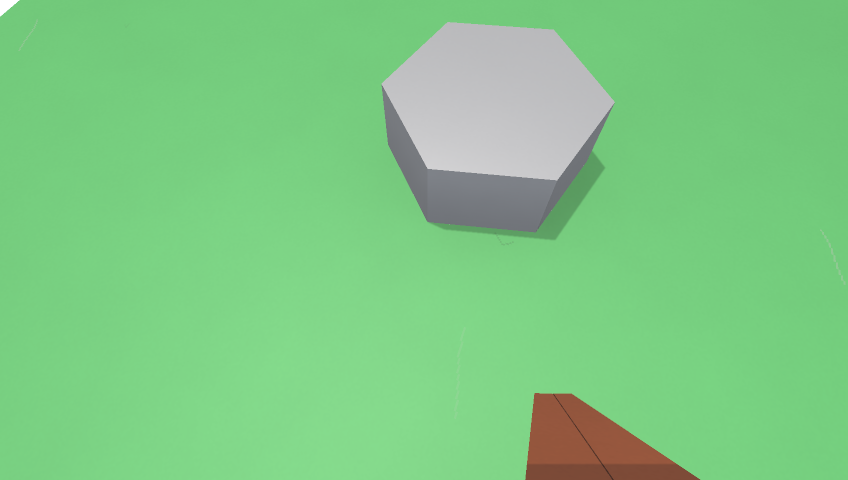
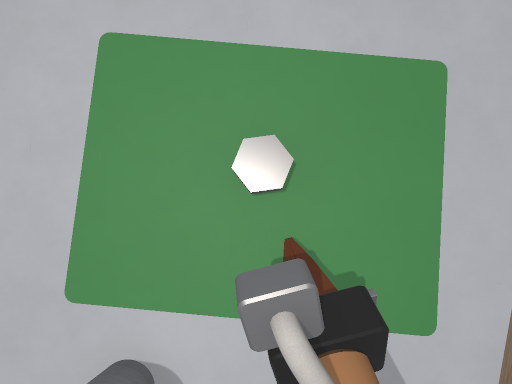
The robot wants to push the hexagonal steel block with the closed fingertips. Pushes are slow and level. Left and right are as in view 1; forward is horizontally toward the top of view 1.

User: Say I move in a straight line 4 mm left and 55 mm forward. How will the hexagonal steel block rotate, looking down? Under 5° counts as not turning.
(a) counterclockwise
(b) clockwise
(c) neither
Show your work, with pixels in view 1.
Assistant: The push goes from (549, 419) to (503, 169).
In view 1, it goes mostly up.
The center of mass is at (490, 125). Projected to the push's height, it's at (492, 114).
The push's line passes through the center of mass.
Pushing up, through the center of mass, slides it with almost no turn.
Answer: c
